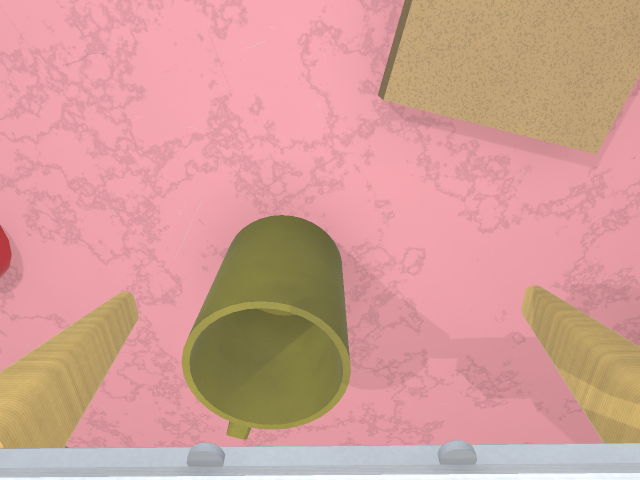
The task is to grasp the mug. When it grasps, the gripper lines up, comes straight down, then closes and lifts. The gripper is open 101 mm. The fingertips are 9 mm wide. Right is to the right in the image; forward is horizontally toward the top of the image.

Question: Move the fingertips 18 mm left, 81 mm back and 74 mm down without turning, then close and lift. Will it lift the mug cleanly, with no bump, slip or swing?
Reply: Yes
